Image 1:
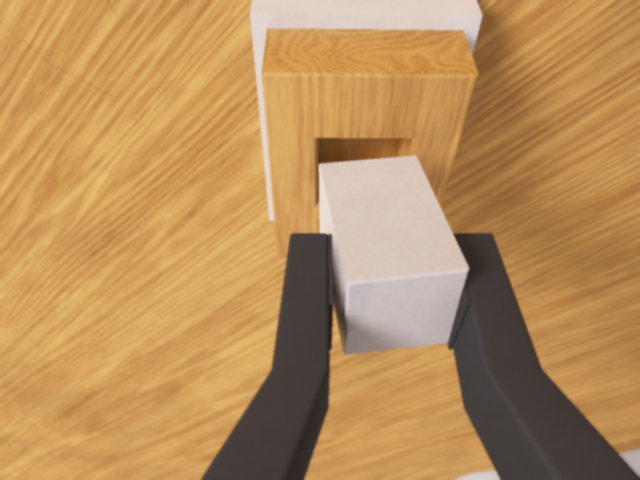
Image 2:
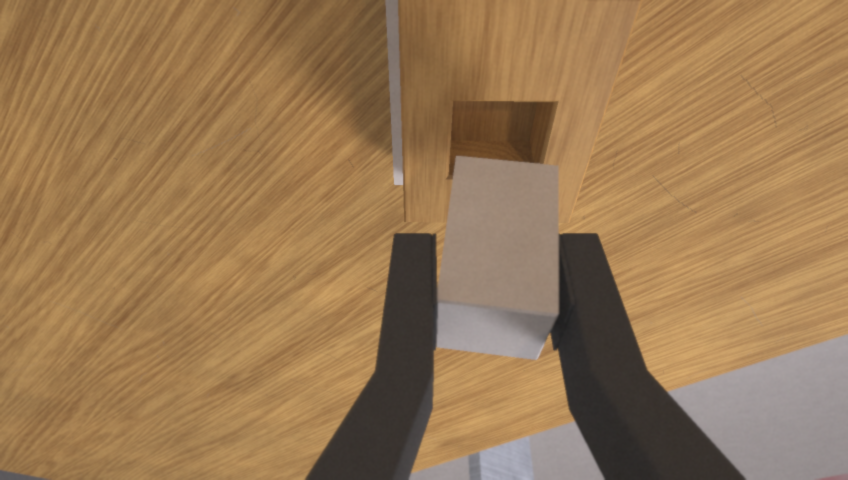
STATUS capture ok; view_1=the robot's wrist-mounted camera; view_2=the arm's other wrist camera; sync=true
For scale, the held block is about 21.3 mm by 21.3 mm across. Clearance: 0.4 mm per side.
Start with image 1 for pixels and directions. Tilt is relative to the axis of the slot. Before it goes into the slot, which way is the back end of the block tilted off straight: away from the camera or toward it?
The back end is tilted 6° toward the camera.
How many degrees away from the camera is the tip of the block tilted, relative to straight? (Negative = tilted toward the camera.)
6°
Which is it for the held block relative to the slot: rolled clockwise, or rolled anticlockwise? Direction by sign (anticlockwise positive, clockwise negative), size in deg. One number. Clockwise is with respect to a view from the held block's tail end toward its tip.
1
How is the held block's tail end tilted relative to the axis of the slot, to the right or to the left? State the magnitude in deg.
9 degrees right
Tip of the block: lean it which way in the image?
Right
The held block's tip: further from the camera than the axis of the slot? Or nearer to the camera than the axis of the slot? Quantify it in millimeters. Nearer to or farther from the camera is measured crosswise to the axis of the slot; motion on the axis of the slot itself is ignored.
4.2 mm nearer
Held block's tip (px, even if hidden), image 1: (365, 196)
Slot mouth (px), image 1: (361, 175)
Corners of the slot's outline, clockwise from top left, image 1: (318, 140), (412, 141), (400, 206), (317, 205)
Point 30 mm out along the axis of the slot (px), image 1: (369, 271)
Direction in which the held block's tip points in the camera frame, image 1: [-0.14, -0.68, 0.72]
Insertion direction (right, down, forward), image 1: [0.00, -0.77, 0.64]
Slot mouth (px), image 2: (497, 142)
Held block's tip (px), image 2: (501, 191)
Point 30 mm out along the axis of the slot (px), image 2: (511, 241)
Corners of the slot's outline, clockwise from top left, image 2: (453, 102), (554, 103), (536, 177), (448, 177)
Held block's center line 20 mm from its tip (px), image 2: (495, 266)
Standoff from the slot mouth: 11.7 mm
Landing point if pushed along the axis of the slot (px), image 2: (496, 156)
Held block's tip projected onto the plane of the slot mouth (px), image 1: (362, 162)
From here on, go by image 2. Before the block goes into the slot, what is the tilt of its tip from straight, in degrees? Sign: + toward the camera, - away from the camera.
+5°
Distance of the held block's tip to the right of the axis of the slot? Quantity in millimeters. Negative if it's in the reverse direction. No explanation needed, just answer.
-0.7
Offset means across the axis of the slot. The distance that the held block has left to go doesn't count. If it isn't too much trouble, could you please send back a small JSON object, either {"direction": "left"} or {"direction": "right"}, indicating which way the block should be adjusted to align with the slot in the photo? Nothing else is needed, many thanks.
{"direction": "right"}
